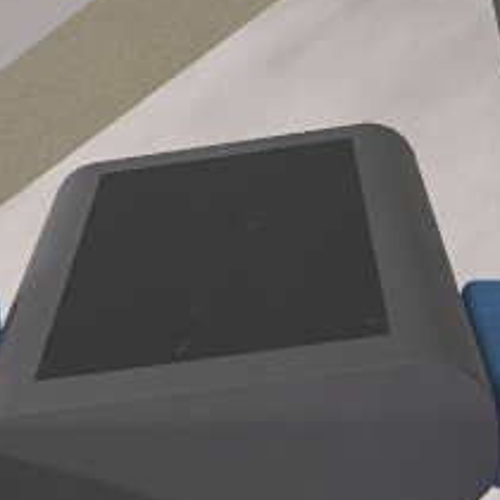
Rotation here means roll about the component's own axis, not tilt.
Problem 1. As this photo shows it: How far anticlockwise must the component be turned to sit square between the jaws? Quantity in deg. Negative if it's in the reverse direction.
-7

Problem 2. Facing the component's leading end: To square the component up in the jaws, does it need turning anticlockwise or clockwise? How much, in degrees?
anticlockwise, 7°
